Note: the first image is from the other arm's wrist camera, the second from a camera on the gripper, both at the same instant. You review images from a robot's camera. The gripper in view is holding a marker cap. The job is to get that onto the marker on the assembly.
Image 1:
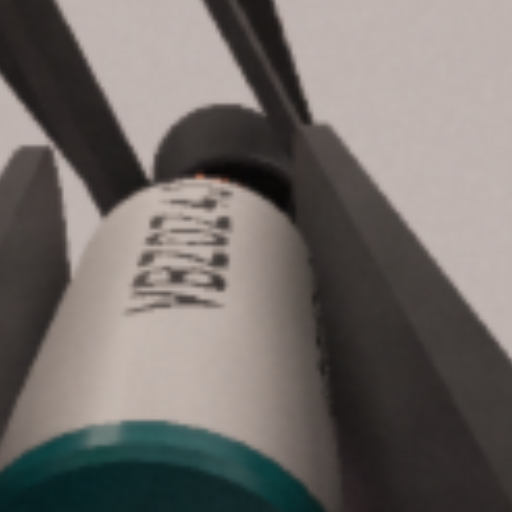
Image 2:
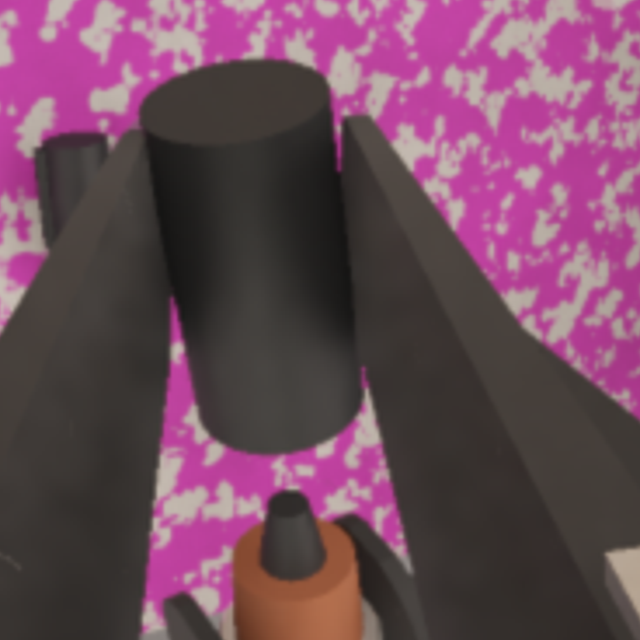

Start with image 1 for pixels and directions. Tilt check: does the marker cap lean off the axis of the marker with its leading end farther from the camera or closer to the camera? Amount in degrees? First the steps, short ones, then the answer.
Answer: Leading end at [234, 240]
30 mm back along its center line: [225, 183]
If it were straight, that would be at [239, 176]
The difference has a component of 9.0 px farther from the camera
At about 8.09 px/mm, that's 9.0 / 8.09 = 1.1 mm
Its back end leans asin(1.1 / 30) = 2° that way, so its leading end points closer to the camera
Final answer: 2° closer

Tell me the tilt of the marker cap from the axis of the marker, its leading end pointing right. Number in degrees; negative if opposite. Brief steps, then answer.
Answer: Leading end at [234, 240]
30 mm back along its center line: [225, 183]
If it were straight, that would be at [239, 176]
The difference has a component of 12.8 px left
At about 8.3 px/mm, that's 12.8 / 8.3 = 1.5 mm
Its back end leans asin(1.5 / 30) = 3° that way, so its leading end points right
Final answer: 3

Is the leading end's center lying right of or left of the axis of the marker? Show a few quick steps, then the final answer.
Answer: Leading end at [234, 240], marker at [207, 231]
Gap along the axis ≈ 10.8 mm
Pushed straight on, it lands at [231, 269]
Its miss has a component of 29.0 px right
Scale that way ≈ 10.65 px/mm
Offset = 29.0 / 10.65 = 2.7 mm
Final answer: right

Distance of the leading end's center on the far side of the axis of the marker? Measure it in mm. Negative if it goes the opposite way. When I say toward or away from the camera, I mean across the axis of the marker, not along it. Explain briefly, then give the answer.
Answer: Image 1: leading end at [234, 240], marker at [207, 231]
Image 2: leading end at [280, 401], marker at [288, 503]
Let g be the gap along the axis, d the offset away from image 1's camera, and s the offset to the right in image 1
s ≈ 2.7 mm
In image 1 it looks -0.5 mm out along the axis: 0.25 g - 0.97 d + 0.04 s = -0.5
In image 2 it looks 10.9 mm out along the axis: 0.73 g + 0.55 d + 0.4 s = 10.9
Solving: g = 10.9 mm, d = 3.4 mm
Final answer: 3.4
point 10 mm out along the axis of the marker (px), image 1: [211, 205]
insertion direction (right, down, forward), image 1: [-0.03, 0.17, -0.98]
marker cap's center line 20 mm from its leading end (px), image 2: [255, 243]
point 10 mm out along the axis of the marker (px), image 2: [282, 434]
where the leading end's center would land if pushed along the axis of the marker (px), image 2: [287, 476]

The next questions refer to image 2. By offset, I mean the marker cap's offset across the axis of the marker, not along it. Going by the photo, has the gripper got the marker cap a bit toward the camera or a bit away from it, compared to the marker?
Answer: A bit away from the camera, 4.4 mm.

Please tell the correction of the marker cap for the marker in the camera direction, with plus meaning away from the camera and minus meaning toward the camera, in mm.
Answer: -4.4 mm
